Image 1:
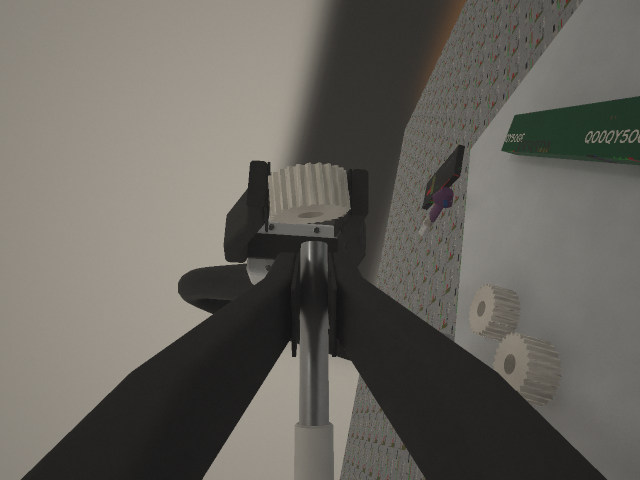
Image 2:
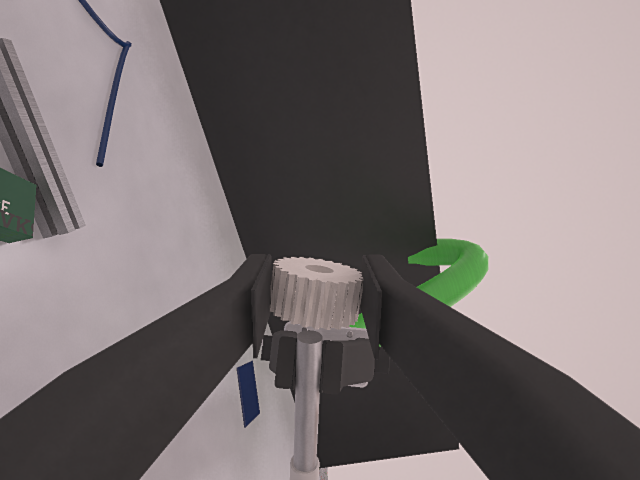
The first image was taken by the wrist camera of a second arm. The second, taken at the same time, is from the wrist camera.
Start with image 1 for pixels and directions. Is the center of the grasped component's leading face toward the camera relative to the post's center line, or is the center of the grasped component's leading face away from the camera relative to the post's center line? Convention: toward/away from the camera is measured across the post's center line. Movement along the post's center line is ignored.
Away
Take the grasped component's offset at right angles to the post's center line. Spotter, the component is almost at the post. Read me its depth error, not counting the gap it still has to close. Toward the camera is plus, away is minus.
-6 mm
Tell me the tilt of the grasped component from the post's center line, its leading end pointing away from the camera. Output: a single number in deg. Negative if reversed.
7
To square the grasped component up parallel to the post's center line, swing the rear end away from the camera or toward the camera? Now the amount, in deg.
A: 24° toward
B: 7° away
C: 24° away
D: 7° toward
B
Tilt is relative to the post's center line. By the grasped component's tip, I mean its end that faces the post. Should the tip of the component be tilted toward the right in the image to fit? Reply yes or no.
no
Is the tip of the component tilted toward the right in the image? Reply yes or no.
yes
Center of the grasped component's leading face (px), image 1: (310, 215)
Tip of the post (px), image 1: (314, 244)
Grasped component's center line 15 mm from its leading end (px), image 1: (307, 181)
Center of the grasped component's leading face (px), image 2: (312, 310)
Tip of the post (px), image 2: (309, 336)
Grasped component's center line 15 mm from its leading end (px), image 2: (318, 273)
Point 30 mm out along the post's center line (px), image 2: (312, 269)
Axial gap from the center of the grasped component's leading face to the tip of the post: 15 mm
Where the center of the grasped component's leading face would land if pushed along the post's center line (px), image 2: (311, 345)
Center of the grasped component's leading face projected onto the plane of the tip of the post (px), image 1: (310, 249)
